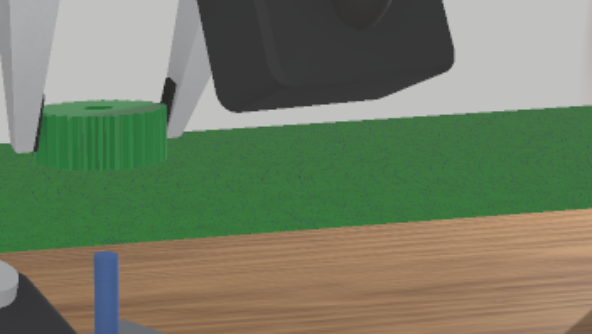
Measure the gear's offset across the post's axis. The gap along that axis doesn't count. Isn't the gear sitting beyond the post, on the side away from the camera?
Yes

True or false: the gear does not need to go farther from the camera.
True

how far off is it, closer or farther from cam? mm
farther, 3.8 mm

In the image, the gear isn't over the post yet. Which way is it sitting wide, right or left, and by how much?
Left, 2.3 mm
